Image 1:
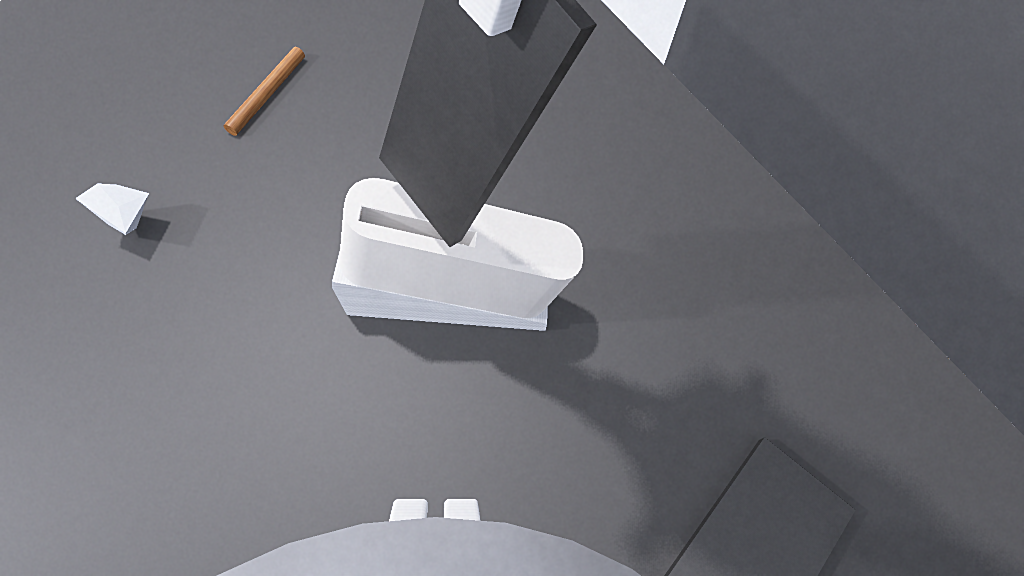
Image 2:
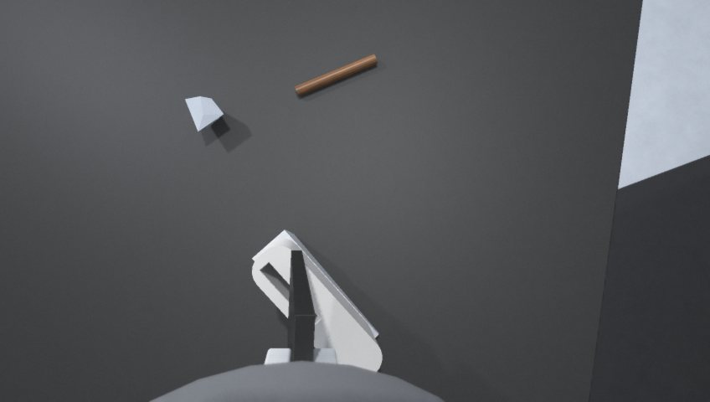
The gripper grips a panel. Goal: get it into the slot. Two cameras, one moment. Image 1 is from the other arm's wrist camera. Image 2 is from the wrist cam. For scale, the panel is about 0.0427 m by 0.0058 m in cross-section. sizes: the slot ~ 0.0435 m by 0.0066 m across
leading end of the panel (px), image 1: (420, 199)
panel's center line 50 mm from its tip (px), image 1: (460, 107)
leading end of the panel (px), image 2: (294, 289)
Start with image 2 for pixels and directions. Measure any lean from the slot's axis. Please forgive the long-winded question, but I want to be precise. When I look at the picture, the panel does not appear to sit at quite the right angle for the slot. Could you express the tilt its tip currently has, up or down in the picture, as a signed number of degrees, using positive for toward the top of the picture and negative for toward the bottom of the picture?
+3°
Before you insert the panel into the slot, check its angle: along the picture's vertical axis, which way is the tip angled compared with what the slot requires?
Up
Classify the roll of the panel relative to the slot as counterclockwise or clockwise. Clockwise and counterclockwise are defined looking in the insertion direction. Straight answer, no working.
clockwise
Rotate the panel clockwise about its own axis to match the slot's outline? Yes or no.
no
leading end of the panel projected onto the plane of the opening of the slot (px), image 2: (295, 285)
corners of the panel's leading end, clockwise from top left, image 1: (378, 158), (391, 152), (461, 241), (449, 248)
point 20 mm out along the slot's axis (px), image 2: (288, 304)
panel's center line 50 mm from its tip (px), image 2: (297, 324)
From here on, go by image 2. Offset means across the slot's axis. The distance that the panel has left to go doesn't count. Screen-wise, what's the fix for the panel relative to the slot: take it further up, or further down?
Take it further down on the screen.
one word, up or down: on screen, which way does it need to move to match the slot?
down
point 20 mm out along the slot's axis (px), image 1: (428, 196)
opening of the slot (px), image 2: (290, 295)
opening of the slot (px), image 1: (419, 226)
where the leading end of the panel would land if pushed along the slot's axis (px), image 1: (415, 213)
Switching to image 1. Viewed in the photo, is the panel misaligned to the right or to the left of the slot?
Left
